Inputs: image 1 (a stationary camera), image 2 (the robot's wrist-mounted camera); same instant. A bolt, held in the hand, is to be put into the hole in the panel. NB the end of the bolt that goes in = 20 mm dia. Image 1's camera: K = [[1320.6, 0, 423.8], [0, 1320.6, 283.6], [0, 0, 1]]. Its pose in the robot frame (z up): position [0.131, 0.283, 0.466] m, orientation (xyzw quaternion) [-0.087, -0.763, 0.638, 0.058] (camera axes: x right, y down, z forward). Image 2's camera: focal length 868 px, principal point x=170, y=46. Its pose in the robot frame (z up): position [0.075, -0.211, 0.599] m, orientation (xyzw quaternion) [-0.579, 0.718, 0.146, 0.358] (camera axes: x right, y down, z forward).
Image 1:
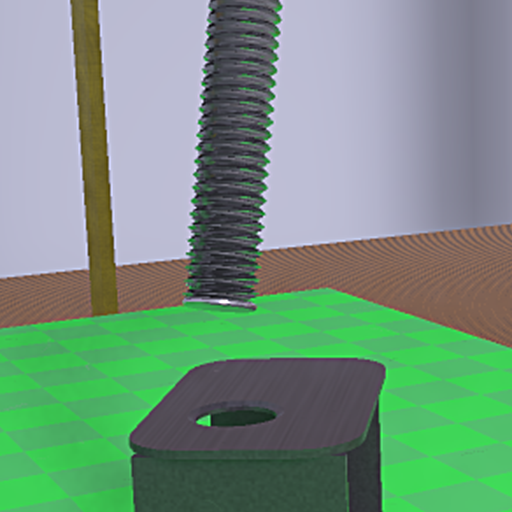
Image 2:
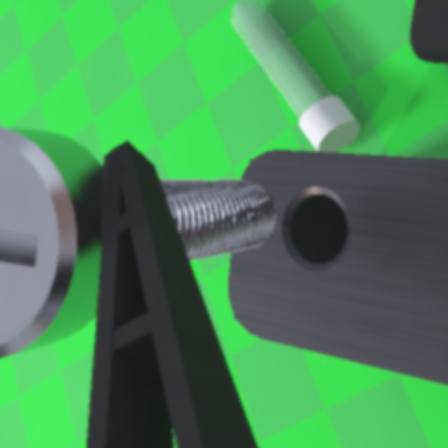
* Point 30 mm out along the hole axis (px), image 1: x=230, y=302
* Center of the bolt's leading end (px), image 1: x=219, y=308
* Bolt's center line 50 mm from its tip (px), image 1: x=235, y=120
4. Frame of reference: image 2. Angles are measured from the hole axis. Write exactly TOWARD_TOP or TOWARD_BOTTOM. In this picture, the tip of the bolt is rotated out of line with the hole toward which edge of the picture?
TOWARD_TOP
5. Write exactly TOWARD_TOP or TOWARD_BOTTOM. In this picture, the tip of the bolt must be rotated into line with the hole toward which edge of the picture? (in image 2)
TOWARD_BOTTOM
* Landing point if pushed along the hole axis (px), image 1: x=225, y=417
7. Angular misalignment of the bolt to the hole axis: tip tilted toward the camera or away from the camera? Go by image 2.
Away
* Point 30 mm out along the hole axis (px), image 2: x=255, y=222
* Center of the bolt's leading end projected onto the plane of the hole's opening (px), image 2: x=304, y=220
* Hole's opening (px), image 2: x=315, y=228
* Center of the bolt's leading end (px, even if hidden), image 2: x=245, y=213
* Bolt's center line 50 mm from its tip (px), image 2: x=169, y=221
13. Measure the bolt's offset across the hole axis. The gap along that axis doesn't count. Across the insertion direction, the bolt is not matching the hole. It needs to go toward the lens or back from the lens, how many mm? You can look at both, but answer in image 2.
Toward the lens, 4.5 mm.
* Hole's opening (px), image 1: x=236, y=413
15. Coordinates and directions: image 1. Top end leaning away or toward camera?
away
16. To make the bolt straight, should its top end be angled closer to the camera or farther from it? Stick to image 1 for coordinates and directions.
It should be angled closer to the camera.
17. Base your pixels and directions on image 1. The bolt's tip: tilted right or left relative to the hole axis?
Left
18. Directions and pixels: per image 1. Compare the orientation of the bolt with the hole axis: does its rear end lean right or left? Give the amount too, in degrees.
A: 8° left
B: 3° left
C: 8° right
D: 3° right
C
